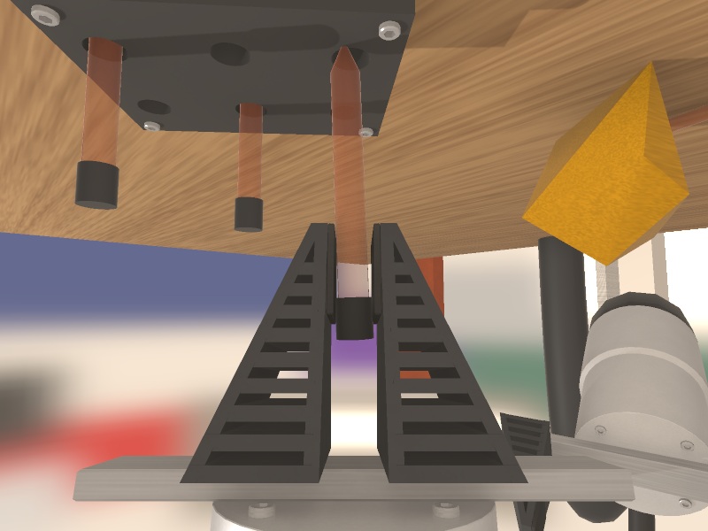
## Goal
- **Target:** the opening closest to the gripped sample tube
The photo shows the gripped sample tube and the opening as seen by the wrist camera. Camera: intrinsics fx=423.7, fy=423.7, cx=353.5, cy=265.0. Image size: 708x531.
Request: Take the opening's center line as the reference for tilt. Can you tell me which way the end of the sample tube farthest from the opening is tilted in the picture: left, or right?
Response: Right

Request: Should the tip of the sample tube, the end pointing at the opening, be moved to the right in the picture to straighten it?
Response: Yes

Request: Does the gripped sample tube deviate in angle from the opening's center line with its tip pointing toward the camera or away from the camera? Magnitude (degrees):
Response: Toward, 0.5 degrees

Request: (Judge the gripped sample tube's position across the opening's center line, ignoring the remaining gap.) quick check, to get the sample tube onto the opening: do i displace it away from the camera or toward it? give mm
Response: away from the camera, 5.7 mm

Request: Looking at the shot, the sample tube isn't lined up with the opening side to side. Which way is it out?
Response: Left

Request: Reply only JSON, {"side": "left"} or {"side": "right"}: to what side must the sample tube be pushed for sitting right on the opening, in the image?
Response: {"side": "right"}

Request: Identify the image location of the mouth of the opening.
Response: x=350, y=59

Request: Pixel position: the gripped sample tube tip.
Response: x=344, y=48

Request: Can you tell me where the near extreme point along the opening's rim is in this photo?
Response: x=350, y=47

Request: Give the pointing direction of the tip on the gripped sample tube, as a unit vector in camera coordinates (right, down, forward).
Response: [-0.04, -1.00, 0.09]

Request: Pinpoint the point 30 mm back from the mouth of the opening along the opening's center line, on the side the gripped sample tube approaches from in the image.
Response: x=350, y=160

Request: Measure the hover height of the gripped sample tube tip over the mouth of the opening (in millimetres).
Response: 0.2 mm

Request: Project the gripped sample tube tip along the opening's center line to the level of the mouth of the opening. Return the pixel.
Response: x=344, y=47

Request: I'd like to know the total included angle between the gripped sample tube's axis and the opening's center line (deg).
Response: 2.2 degrees
